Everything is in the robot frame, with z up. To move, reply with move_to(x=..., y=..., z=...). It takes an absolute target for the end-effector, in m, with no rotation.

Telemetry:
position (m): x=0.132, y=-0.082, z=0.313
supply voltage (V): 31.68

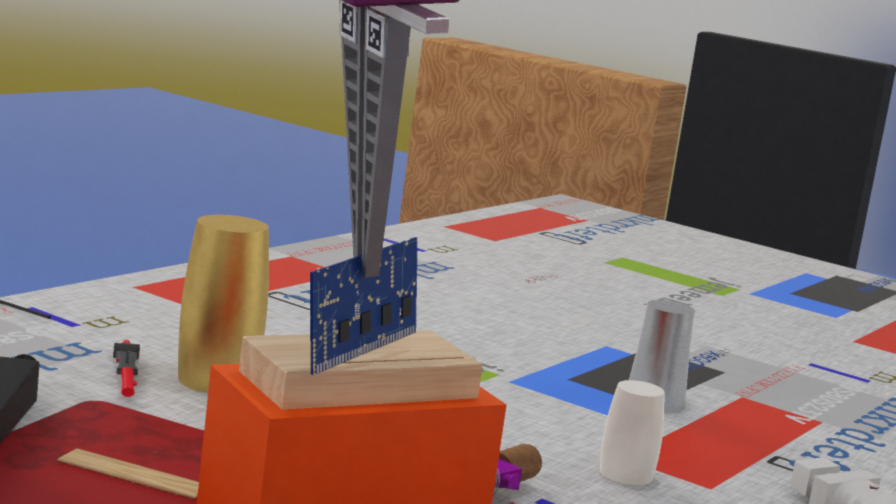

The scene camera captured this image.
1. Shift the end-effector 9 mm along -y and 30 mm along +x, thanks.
move_to(x=0.162, y=-0.091, z=0.313)
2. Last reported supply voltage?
31.68 V
